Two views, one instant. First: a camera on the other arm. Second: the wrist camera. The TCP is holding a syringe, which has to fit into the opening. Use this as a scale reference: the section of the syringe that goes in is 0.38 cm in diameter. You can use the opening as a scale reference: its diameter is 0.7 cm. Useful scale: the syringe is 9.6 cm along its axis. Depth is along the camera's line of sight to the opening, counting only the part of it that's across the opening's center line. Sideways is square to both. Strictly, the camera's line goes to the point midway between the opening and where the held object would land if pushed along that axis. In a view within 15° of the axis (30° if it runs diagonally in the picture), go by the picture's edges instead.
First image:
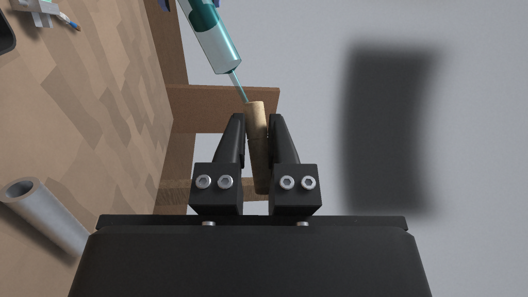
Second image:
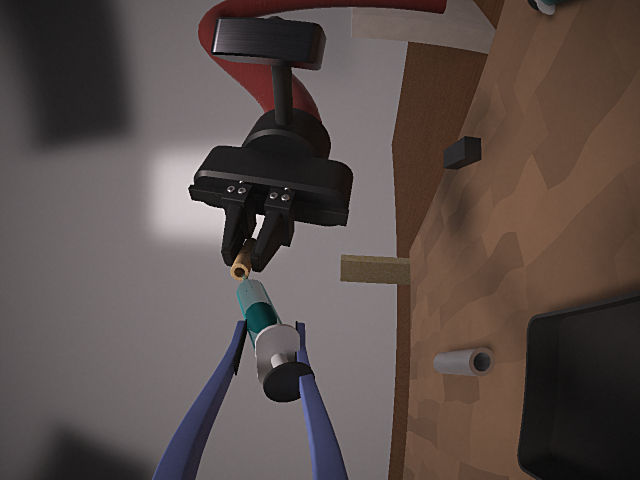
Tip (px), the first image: (246, 102)
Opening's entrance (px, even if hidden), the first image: (252, 103)
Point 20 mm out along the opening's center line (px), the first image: (247, 65)
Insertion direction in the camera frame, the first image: [0.14, 0.99, 0.09]
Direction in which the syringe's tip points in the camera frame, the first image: [0.45, 0.88, 0.13]
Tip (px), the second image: (244, 276)
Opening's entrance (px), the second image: (239, 272)
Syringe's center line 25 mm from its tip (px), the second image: (251, 295)
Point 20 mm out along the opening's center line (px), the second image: (233, 287)
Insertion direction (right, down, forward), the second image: [-0.05, -0.33, 0.94]
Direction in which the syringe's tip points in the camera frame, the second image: [-0.37, -0.31, 0.88]
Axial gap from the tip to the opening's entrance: 1 mm
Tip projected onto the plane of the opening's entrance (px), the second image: (244, 276)
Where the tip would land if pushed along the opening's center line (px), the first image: (246, 104)
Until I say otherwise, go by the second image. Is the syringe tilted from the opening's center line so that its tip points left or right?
Left
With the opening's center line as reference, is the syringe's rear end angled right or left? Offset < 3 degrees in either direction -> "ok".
Right
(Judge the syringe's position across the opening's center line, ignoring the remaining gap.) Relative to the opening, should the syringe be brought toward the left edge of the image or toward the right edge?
It should be brought toward the left edge.
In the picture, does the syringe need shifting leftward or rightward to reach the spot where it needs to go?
It needs shifting leftward.
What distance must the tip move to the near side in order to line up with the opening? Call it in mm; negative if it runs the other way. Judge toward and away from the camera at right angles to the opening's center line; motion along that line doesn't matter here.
+1
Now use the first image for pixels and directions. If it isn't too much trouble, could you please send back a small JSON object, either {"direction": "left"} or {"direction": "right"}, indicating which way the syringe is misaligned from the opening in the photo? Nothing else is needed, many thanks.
{"direction": "left"}
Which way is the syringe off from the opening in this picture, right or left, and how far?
Left, 3 mm
